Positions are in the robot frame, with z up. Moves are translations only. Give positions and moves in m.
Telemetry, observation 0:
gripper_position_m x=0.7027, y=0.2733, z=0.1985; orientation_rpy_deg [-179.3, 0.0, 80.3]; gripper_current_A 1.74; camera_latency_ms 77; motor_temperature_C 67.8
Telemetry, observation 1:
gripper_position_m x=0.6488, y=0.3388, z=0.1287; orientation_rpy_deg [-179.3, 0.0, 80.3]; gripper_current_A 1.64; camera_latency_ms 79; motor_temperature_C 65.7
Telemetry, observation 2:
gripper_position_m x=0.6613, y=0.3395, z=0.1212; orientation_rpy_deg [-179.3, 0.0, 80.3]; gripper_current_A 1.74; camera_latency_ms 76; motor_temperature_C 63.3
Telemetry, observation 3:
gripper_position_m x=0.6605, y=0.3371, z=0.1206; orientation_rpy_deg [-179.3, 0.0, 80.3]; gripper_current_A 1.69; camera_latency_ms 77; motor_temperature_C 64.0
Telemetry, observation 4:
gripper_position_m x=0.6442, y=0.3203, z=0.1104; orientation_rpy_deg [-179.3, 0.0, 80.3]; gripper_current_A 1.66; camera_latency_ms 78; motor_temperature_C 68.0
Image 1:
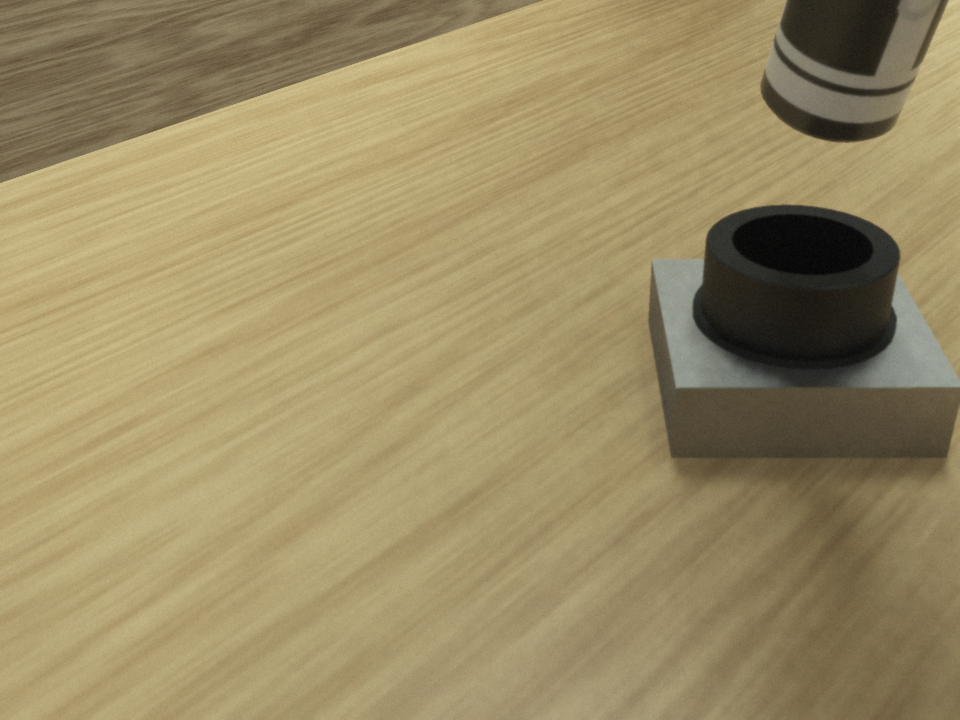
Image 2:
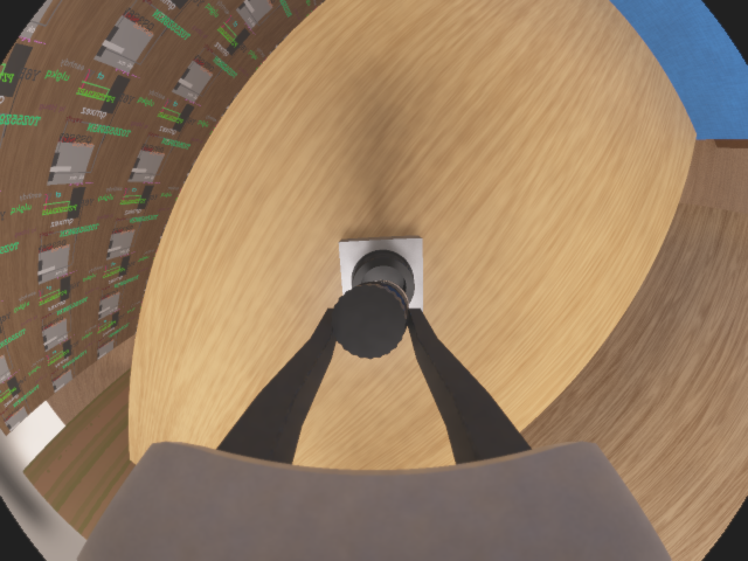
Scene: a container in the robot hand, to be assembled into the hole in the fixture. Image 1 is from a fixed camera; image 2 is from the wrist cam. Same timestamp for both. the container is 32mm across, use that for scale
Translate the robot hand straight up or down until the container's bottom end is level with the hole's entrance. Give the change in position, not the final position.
x=0.0000, y=0.0000, z=-0.0352
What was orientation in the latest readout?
[-179.3, 0.0, 80.3]
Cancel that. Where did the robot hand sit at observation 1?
x=0.6488, y=0.3388, z=0.1287
